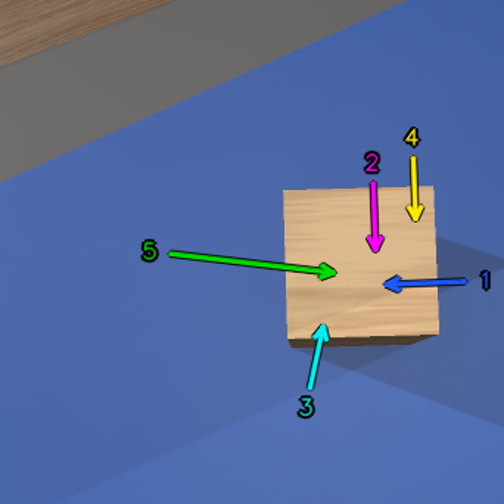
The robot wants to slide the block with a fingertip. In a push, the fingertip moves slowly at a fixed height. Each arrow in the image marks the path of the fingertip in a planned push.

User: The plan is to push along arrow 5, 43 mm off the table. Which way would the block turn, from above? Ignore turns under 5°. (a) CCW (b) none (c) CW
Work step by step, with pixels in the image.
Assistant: The push goes from (170, 253) to (333, 272).
In the image, it goes mostly right.
The center of mass is at (354, 276).
The push's line passes through the center of mass.
Pushing right, through the center of mass, slides it with almost no turn.
Answer: b
